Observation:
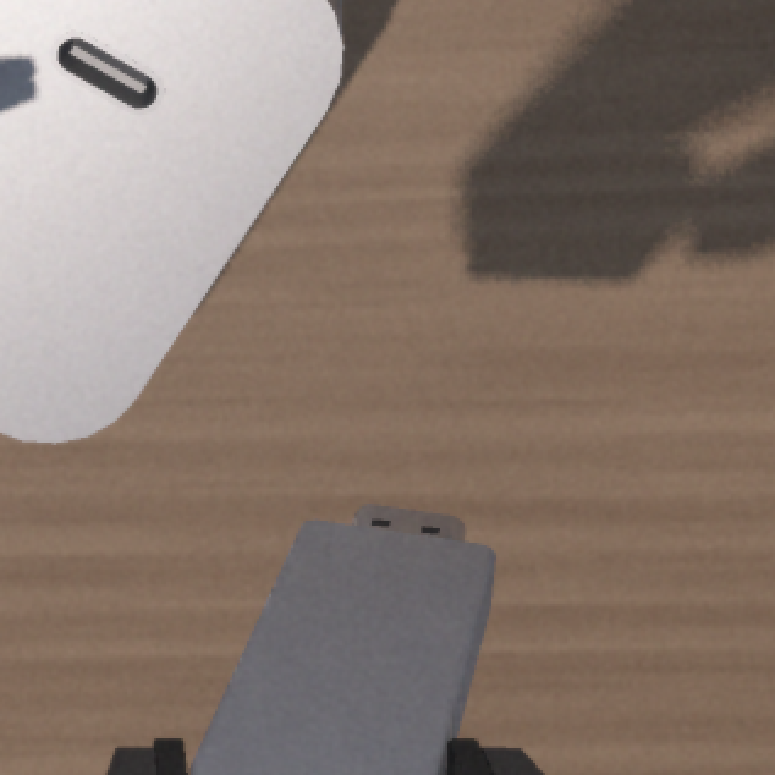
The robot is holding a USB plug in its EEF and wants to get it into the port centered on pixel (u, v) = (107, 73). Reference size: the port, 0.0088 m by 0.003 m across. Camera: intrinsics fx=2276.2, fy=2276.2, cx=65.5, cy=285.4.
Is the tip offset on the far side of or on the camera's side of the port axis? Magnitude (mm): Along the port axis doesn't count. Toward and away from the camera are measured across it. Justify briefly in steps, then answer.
Tip at (410, 523), port at (107, 73)
Gap along the axis ≈ 23.1 mm
Pushed straight in, it lands at (400, 379)
Its miss has a component of 289.0 px away from the camera
Scale that way ≈ 11.16 px/mm
Offset = 289.0 / 11.16 = 25.9 mm
Answer: far side, 25.9 mm

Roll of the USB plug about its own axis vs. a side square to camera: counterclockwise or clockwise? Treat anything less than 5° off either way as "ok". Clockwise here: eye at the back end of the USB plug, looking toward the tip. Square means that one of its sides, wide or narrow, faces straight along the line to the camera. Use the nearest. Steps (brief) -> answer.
Across its tip, its midline runs from (356, 515) to (465, 531)
Square to the camera, that would run from (358, 504) to (463, 542)
So it's rolled about 13° counterclockwise
Answer: counterclockwise

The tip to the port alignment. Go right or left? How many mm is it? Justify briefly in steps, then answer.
Tip at (410, 523), port at (107, 73)
Gap along the axis ≈ 23.1 mm
Pushed straight in, it lands at (400, 379)
Its miss has a component of 310.4 px right
Scale that way ≈ 12.26 px/mm
Offset = 310.4 / 12.26 = 25.3 mm
Answer: left, 25.3 mm

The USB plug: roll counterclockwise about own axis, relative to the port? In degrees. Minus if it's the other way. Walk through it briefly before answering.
Across its tip, its midline runs from (356, 515) to (465, 531)
Matched to the port, that would run from (364, 492) to (456, 554)
So it's rolled about 29° counterclockwise
Answer: 29

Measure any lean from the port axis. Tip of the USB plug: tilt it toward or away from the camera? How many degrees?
Toward, 6°

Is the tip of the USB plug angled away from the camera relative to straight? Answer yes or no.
yes

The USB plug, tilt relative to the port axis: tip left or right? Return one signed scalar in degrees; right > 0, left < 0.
11

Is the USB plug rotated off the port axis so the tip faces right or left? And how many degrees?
right, 11°

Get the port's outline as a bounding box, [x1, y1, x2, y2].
[57, 38, 157, 108]

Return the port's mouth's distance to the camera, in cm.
18.3 cm

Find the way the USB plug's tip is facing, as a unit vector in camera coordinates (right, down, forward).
[0.28, -0.32, 0.90]
